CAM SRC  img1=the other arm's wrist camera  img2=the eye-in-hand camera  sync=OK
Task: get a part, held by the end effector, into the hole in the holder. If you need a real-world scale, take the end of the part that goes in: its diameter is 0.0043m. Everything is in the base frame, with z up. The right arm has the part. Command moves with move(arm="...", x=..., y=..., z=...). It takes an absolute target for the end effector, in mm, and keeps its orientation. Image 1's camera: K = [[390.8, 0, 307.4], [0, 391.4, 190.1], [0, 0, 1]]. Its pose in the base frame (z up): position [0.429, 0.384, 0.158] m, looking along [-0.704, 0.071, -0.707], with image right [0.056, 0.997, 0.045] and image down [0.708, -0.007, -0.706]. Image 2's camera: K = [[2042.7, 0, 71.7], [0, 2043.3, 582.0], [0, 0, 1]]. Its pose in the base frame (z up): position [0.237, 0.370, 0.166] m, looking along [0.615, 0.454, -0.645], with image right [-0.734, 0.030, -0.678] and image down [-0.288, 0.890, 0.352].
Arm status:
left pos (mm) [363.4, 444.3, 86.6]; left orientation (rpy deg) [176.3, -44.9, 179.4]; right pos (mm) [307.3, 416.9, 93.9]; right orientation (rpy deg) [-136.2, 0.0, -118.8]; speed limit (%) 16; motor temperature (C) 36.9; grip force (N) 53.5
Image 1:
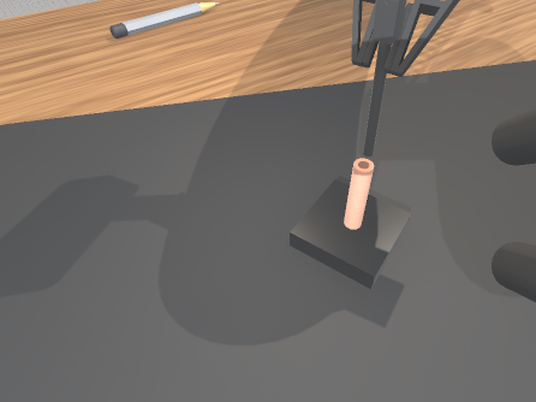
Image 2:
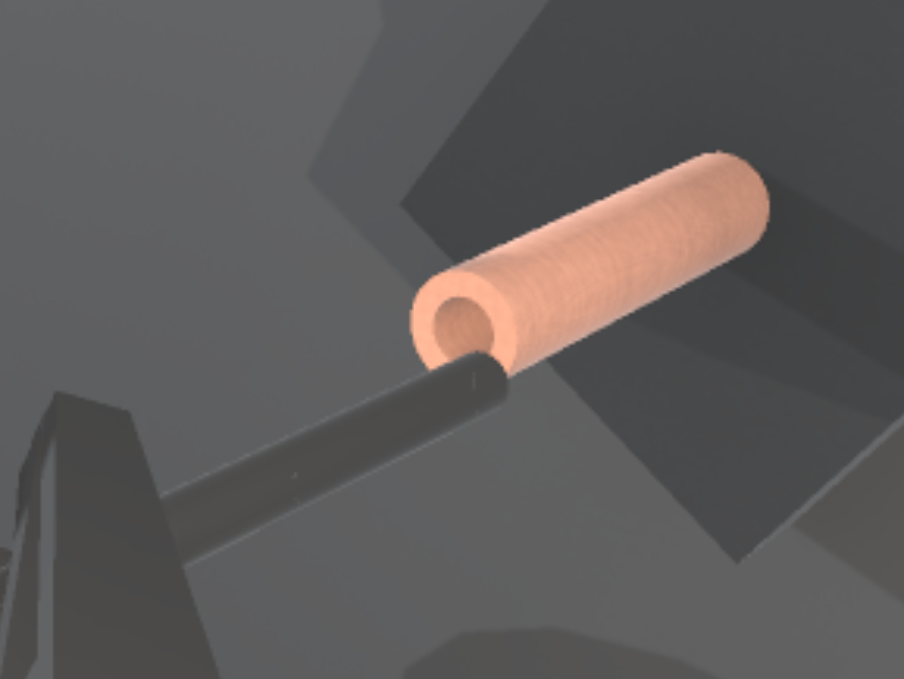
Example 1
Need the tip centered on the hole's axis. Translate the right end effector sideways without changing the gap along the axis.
move(arm="right", x=310.9, y=415.0, z=93.9)
